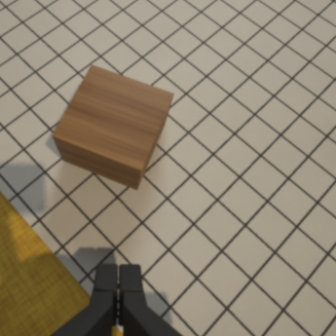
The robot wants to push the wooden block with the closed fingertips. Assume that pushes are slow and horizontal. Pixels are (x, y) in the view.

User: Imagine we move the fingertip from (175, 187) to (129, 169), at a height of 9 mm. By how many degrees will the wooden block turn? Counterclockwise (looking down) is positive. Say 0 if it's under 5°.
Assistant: -20
